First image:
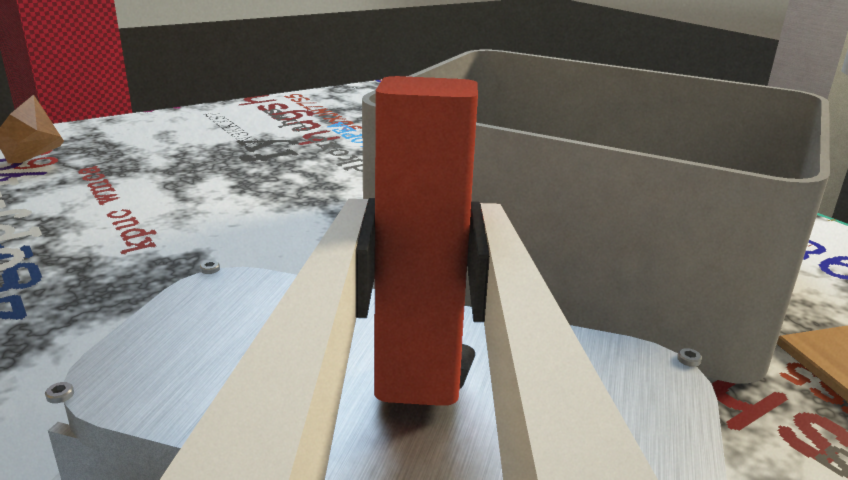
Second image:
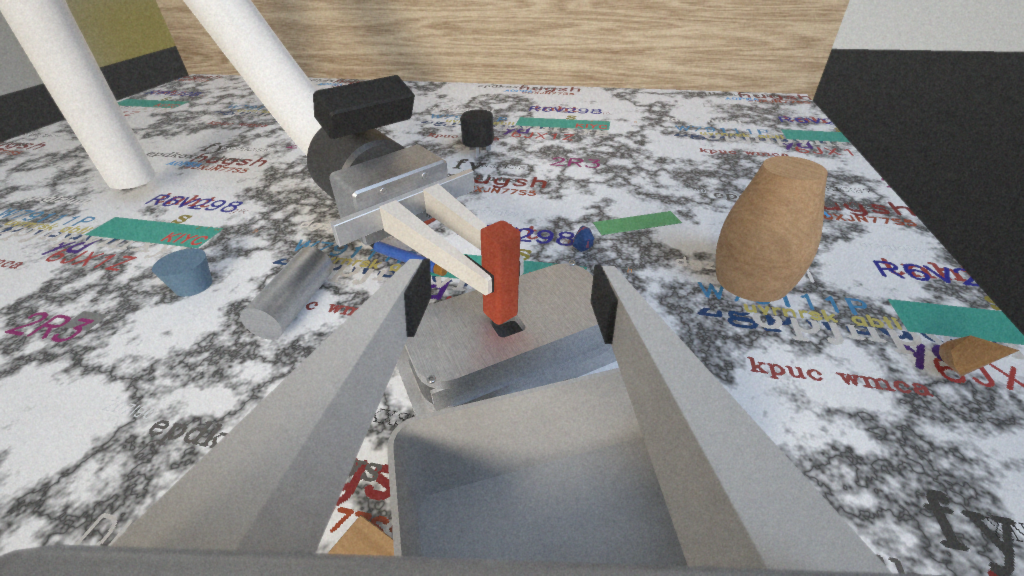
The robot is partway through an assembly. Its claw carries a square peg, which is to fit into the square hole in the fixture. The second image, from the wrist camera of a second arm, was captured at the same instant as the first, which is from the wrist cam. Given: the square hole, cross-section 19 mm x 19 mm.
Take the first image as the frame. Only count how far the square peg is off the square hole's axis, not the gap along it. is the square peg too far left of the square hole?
yes
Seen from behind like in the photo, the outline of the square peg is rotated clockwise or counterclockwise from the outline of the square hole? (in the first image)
counterclockwise
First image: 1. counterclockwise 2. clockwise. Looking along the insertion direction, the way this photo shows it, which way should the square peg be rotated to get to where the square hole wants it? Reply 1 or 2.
2
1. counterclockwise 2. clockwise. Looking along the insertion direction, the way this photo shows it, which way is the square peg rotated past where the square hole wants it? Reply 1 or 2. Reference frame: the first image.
1
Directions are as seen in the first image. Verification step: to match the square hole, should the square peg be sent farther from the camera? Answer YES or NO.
YES
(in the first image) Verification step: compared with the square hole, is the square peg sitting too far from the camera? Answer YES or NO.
NO
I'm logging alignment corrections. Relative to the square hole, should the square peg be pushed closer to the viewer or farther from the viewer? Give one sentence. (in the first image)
It should be pushed farther from the viewer.
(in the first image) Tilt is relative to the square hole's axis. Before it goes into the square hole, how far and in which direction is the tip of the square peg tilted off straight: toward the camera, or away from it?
4° toward the camera
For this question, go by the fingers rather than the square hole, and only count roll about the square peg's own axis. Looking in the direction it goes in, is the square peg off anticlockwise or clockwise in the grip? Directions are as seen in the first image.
clockwise
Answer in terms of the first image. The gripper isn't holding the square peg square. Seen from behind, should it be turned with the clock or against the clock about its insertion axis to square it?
It should be turned against the clock.
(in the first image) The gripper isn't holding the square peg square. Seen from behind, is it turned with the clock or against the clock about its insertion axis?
It's turned with the clock.
